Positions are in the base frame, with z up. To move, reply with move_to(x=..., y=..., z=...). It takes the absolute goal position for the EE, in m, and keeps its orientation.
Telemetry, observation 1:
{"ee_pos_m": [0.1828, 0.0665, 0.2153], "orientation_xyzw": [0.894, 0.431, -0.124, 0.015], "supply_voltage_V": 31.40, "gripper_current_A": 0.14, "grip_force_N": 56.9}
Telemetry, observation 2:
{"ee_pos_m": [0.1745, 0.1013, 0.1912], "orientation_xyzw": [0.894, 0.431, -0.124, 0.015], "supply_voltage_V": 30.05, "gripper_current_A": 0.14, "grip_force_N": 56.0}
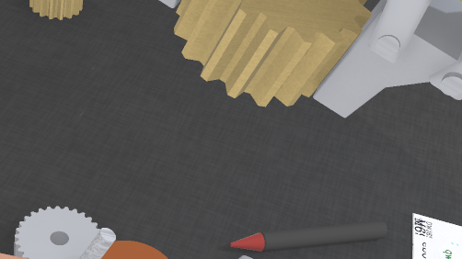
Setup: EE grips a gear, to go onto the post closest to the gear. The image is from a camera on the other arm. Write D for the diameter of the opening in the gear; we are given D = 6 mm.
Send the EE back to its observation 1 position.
move_to(x=0.1828, y=0.0665, z=0.2153)
